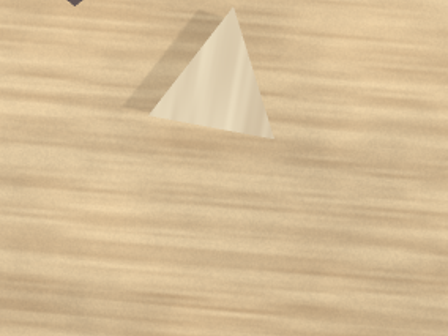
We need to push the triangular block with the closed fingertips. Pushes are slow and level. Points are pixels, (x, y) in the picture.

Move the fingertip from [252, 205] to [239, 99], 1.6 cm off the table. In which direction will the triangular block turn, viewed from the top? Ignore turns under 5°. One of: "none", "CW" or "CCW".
CCW
